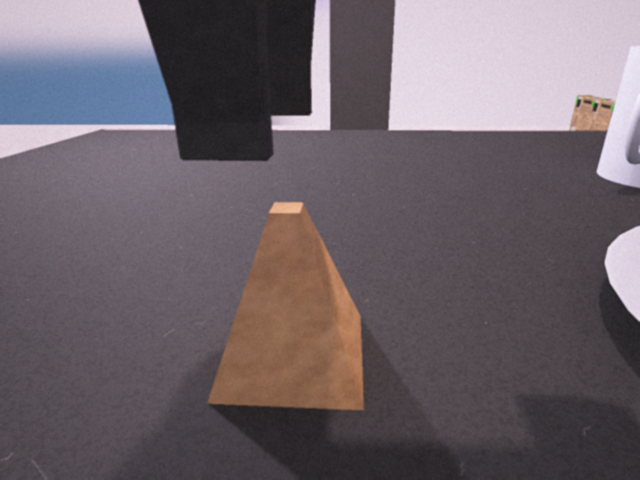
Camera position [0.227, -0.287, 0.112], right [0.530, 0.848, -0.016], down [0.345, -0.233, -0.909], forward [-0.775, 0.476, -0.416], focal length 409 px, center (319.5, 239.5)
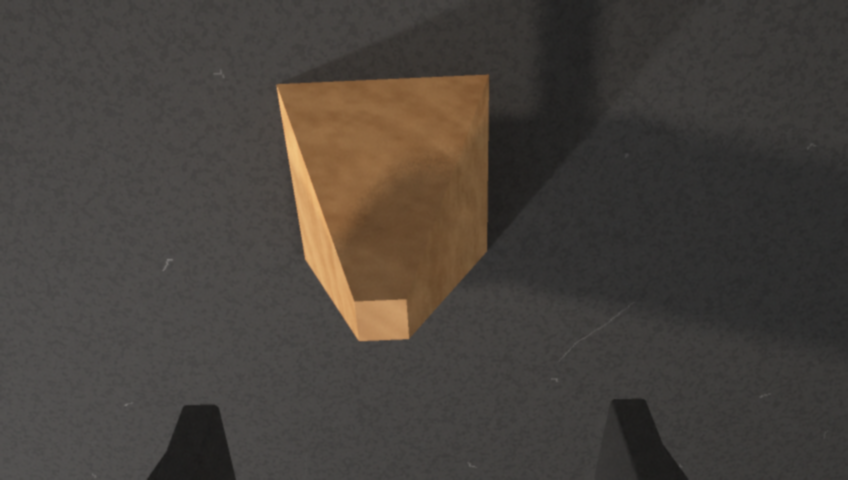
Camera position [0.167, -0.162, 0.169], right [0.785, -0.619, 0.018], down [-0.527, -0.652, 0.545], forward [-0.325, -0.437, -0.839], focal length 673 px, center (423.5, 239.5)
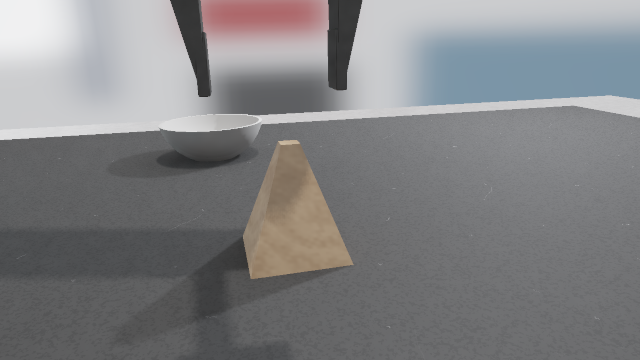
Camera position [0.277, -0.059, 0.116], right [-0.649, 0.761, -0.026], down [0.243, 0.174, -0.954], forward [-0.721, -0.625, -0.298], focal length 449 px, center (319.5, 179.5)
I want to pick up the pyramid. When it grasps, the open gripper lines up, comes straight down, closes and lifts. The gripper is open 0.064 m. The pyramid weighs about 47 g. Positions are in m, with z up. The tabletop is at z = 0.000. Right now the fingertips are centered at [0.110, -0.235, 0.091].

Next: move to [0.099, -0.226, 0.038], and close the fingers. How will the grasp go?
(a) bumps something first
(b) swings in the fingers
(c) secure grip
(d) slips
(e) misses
c
